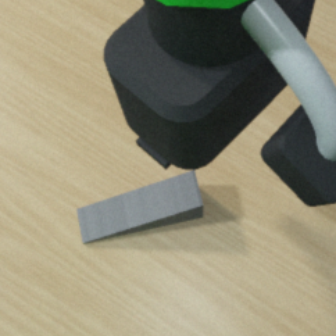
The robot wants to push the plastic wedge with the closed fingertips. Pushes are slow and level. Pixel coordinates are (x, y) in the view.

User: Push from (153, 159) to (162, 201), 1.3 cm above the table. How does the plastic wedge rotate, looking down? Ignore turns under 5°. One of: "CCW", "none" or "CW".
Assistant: CW
